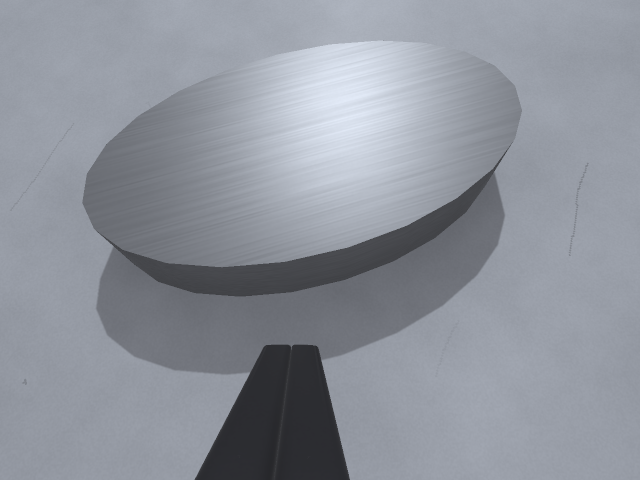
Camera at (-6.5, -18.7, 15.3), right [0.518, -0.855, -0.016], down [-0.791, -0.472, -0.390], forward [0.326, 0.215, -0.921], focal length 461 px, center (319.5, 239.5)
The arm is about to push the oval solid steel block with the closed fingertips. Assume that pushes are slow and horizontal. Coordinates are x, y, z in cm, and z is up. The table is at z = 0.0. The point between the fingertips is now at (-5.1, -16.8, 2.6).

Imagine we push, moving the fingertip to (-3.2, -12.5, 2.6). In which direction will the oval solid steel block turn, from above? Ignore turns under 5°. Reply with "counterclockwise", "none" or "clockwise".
clockwise
